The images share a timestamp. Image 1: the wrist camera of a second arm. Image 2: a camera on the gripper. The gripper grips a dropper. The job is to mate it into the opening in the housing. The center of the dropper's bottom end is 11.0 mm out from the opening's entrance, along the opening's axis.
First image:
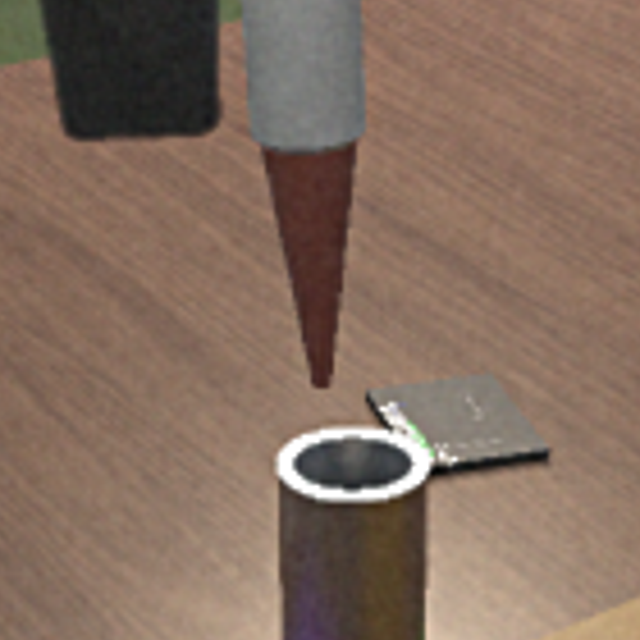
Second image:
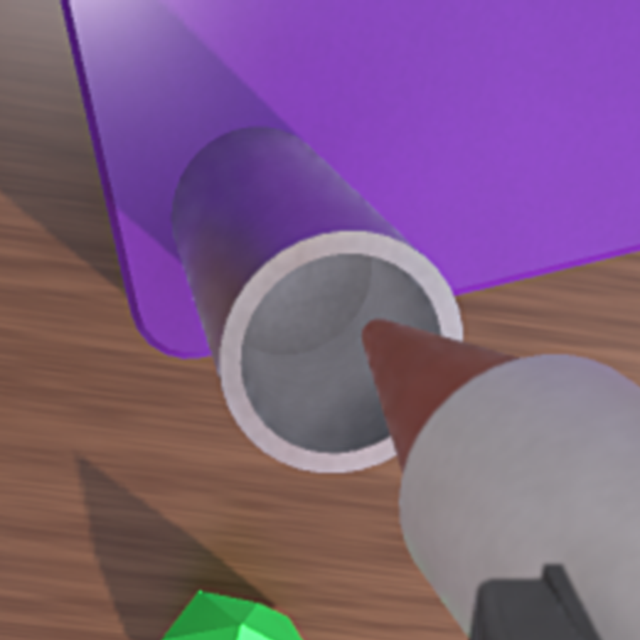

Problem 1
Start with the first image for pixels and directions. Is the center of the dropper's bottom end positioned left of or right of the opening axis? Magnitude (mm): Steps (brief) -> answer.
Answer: Tip at (322, 385), opening at (353, 463)
Gap along the axis ≈ 11.0 mm
Pushed straight in, it lands at (322, 473)
Its miss has a component of 30.2 px left
Scale that way ≈ 8.89 px/mm
Offset = 30.2 / 8.89 = 3.4 mm
So: 3.4 mm left

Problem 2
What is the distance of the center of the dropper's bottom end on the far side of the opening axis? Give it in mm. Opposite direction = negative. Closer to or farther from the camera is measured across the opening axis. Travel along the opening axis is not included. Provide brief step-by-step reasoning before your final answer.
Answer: The first image: tip at (322, 385), opening at (353, 463)
The second image: tip at (377, 335), opening at (341, 356)
Let g be the gap along the axis, d the offset away from the first image's camera, and s the offset to the right in the first image
s ≈ -3.4 mm
In the first image it looks 8.6 mm out along the axis: 0.89 g + 0.46 d = 8.6
In the second image it looks 0.1 mm out along the axis: 0.3 g + 0.91 d + 0.28 s = 0.1
Solving: g = 10.9 mm, d = -2.4 mm
So: -2.4

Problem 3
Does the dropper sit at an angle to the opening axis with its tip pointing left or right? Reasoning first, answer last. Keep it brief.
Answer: Tip at (322, 385)
30 mm back along its center line: (307, 119)
If it were straight, that would be at (319, 123)
The difference has a component of 11.9 px left
At about 9.61 px/mm, that's 11.9 / 9.61 = 1.2 mm
Its tail end leans asin(1.2 / 30) = 2° that way, so its tip points right
So: right

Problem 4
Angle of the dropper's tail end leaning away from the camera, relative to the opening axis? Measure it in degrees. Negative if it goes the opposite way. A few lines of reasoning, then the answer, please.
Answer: Tip at (322, 385)
30 mm back along its center line: (307, 119)
If it were straight, that would be at (319, 123)
The difference has a component of 5.2 px farther from the camera
At about 3.4 px/mm, that's 5.2 / 3.4 = 1.5 mm
Its tail end leans asin(1.5 / 30) = 3° that way, so its tip points closer to the camera
So: 3
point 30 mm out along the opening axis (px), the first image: (352, 213)
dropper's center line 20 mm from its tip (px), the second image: (474, 430)
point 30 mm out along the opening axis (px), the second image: (431, 503)
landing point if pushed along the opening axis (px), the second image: (349, 296)
